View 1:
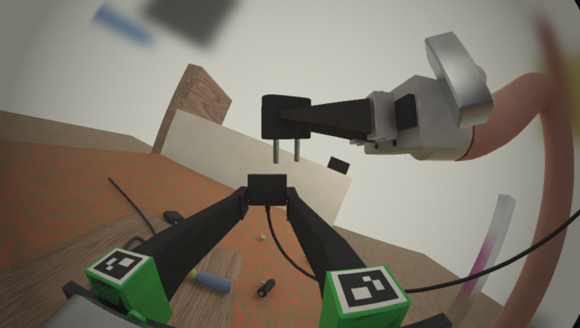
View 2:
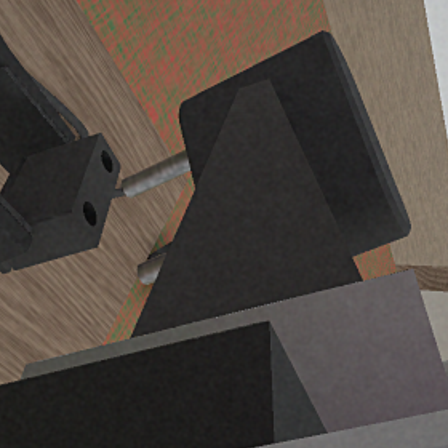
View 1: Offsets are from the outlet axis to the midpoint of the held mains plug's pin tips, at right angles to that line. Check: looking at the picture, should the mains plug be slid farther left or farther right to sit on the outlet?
Farther left

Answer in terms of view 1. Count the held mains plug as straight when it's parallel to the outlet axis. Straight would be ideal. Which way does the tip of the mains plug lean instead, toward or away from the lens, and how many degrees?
Away from the lens, 9°

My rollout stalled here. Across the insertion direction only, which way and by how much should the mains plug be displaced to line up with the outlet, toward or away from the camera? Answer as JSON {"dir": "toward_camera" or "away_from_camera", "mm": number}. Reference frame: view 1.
{"dir": "toward_camera", "mm": 2.8}
